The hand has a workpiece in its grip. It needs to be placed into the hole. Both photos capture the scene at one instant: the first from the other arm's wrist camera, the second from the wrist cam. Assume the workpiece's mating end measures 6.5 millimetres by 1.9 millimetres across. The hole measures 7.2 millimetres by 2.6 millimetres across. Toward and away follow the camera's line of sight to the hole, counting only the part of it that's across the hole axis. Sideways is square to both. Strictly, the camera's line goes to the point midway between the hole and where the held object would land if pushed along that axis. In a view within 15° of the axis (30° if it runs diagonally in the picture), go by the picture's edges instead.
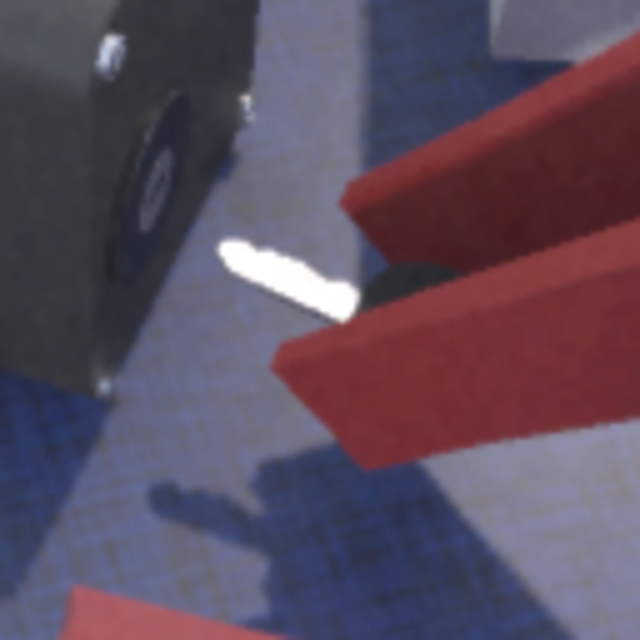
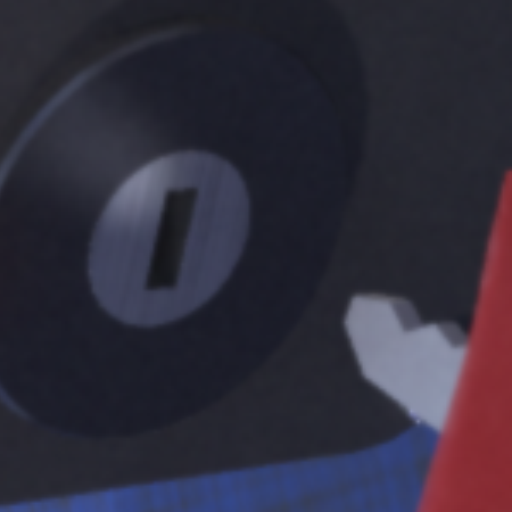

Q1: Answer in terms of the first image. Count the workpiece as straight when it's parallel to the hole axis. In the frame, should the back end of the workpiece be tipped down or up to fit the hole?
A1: up

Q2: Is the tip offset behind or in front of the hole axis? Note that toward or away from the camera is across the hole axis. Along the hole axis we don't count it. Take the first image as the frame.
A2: Behind

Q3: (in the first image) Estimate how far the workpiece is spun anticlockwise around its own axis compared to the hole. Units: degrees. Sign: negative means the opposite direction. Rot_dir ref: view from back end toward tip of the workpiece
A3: -2
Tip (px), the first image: [221, 249]
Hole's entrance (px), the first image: [155, 190]
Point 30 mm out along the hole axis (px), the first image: [345, 252]
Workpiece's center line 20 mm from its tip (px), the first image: [341, 304]
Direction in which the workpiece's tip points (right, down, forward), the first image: [-0.89, -0.44, 0.13]
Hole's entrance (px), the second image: [171, 238]
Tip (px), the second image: [359, 308]
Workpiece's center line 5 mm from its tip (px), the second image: [410, 345]
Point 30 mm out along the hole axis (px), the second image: [464, 443]
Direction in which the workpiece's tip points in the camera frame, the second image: [-0.71, -0.43, 0.56]
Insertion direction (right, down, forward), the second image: [-0.68, -0.36, 0.63]
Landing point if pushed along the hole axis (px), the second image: [258, 240]
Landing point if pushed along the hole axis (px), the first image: [153, 227]
